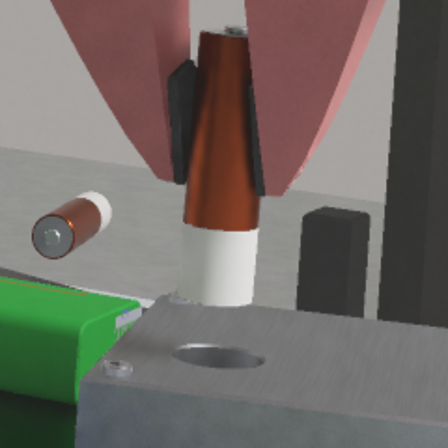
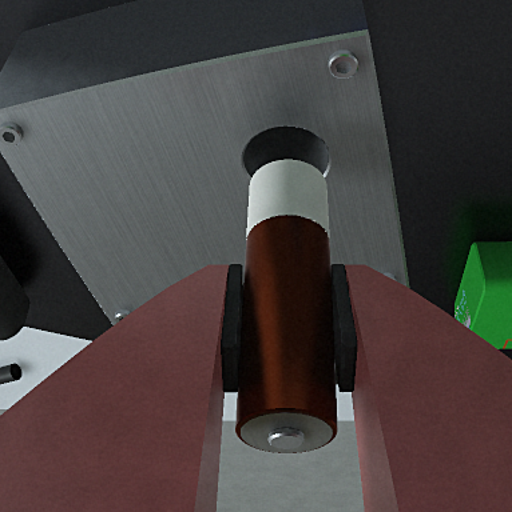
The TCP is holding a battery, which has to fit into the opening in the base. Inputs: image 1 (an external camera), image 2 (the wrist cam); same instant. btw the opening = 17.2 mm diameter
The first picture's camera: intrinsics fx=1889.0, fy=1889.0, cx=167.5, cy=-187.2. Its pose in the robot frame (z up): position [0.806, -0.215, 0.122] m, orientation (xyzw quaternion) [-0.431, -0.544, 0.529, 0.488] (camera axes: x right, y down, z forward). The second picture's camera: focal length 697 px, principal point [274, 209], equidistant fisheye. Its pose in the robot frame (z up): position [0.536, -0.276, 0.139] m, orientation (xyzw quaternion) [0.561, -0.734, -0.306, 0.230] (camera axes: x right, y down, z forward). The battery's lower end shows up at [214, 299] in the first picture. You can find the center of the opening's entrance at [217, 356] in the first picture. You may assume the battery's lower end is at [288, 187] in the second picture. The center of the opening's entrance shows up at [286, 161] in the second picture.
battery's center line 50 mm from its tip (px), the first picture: [237, 33]
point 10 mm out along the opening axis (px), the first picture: [221, 303]
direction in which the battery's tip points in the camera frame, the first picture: [-0.09, 1.00, -0.03]
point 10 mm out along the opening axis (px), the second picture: [286, 195]
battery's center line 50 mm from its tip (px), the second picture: [286, 434]
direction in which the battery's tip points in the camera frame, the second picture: [0.02, -0.71, 0.70]
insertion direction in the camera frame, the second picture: [0.01, -0.71, 0.71]
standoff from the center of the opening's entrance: 11.3 mm
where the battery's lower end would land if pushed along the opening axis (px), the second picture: [287, 147]
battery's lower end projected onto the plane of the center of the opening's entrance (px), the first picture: [209, 359]

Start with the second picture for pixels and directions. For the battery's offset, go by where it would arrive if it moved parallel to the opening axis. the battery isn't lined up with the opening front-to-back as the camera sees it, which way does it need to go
back, away from the camera

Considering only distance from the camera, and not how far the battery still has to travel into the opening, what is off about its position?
It is too close to the camera

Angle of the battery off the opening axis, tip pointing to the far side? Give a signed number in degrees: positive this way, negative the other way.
0

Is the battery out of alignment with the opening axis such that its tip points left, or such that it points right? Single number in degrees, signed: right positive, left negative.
+1
